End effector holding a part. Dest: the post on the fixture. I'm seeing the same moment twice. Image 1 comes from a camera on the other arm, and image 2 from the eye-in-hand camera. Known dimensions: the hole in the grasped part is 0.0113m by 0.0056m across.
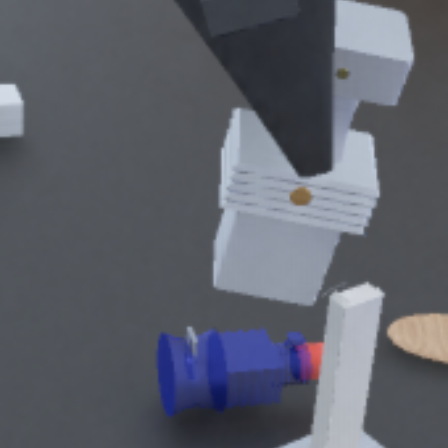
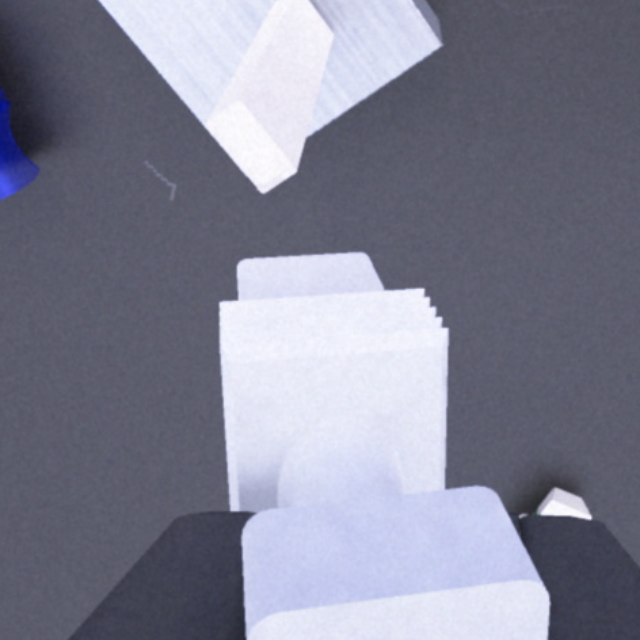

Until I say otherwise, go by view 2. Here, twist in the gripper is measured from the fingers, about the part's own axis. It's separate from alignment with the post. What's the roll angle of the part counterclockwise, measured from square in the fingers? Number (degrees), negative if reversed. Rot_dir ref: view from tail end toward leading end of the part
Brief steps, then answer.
Across its leading end, its midline runs from [241, 342] to [369, 332]
Square in the fingers, that would run from [241, 341] to [369, 333]
So it's rolled about 1° counterclockwise
Final answer: 1

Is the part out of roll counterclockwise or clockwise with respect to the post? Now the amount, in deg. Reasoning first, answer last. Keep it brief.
Across its leading end, its midline runs from [241, 342] to [369, 332]
Matched to the post, that would run from [255, 375] to [357, 298]
So it's rolled about 36° clockwise
Final answer: 36° clockwise

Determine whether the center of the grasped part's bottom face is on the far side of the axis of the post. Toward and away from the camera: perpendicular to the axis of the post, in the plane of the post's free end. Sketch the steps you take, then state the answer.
View 2: leading end at [306, 337], post at [249, 152]
View 1: leading end at [263, 272], post at [357, 290]
Let g be the gap along the axis, d the offset away from view 2's camera, and s the offset to the right in view 2
s ≈ 12.3 mm
In view 2 it looks 18.4 mm out along the axis: 0.4 g + 0.91 d - 0.13 s = 18.4
In view 1 it looks 0.8 mm out along the axis: 0.86 g + 0.05 d - 0.52 s = 0.8
Solving: g = 7.3 mm, d = 18.8 mm
Final answer: yes

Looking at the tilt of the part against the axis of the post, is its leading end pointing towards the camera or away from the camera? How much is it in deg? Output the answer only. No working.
12° away

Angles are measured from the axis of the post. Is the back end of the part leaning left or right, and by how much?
Right, 8°

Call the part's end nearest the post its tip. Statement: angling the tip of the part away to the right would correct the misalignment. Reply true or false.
true

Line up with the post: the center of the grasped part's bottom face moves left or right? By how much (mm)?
12.3 mm left

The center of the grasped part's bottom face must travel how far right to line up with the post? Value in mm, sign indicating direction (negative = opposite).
-12.3
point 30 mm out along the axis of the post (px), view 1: [375, 168]
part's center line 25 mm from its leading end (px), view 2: [330, 440]
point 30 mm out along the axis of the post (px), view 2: [199, 274]
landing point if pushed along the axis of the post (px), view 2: [311, 306]
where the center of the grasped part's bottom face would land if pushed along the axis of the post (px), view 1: [260, 301]

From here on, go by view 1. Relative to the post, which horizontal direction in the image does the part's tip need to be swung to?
Right

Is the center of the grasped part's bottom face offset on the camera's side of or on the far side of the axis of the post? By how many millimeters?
9.6 mm to the camera's side

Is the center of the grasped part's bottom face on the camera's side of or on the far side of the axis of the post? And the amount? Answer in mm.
9.6 mm to the camera's side
